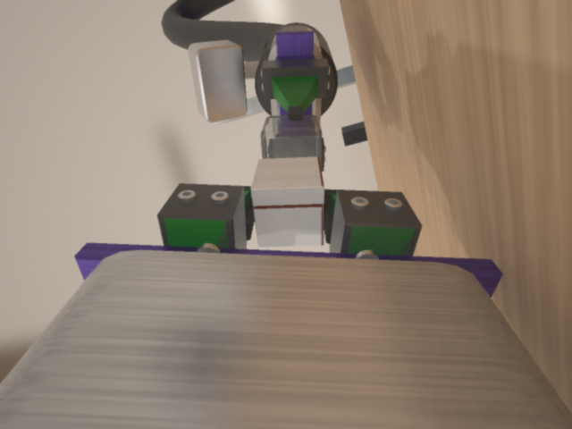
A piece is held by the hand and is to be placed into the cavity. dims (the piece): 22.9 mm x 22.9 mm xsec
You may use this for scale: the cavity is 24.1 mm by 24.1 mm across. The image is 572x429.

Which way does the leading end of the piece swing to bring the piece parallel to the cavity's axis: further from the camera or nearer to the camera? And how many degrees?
0°
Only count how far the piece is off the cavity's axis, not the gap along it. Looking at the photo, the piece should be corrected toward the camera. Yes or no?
No
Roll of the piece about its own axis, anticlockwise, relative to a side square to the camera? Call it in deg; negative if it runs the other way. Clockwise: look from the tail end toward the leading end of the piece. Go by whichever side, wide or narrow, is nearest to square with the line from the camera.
5
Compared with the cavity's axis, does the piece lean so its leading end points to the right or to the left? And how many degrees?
0°
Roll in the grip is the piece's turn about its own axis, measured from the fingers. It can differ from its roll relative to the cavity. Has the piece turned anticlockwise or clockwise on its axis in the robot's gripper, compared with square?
anticlockwise
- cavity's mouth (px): (291, 163)
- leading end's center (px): (290, 184)
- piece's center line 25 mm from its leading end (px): (289, 218)
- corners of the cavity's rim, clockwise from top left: (264, 139), (317, 138), (316, 186), (267, 186)
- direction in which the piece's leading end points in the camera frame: [0.03, -0.52, 0.85]
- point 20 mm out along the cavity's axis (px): (290, 182)
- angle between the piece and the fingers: 0°
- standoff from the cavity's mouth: 28.4 mm
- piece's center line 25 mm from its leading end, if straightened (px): (289, 218)
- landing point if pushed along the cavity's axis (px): (291, 158)
